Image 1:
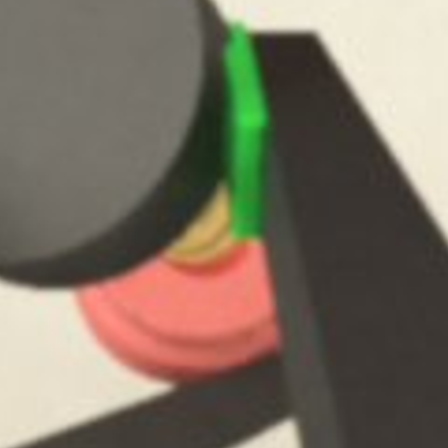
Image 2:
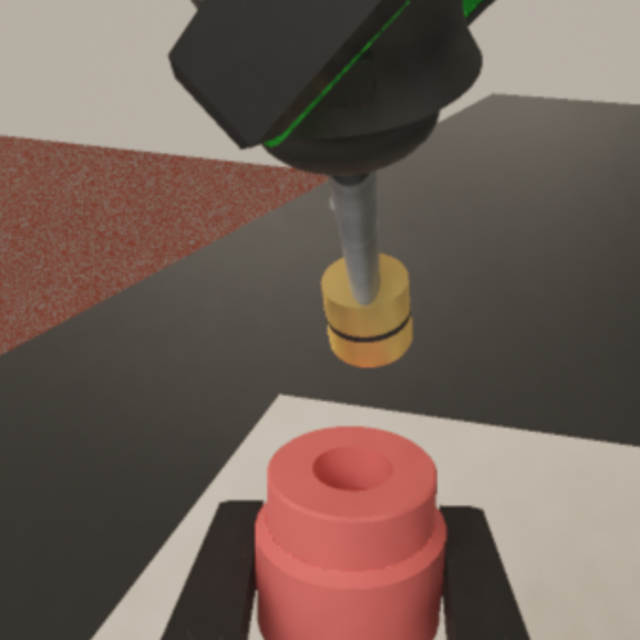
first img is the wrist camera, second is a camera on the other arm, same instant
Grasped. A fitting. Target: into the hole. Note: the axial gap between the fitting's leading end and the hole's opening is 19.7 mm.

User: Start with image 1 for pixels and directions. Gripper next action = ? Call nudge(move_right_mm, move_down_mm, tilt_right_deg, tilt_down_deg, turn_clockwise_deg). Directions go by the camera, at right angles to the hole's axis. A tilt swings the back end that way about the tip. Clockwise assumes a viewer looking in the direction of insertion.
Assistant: nudge(2.2, -2.8, 20, 0, 0)
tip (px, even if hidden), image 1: (195, 208)
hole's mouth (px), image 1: (202, 224)
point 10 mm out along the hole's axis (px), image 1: (210, 202)
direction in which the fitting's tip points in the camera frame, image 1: [0.34, 0.29, 0.89]
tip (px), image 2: (371, 339)
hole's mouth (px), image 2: (352, 467)
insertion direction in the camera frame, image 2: [-0.03, 0.95, 0.32]
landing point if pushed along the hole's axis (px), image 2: (366, 481)
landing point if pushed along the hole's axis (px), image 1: (181, 252)
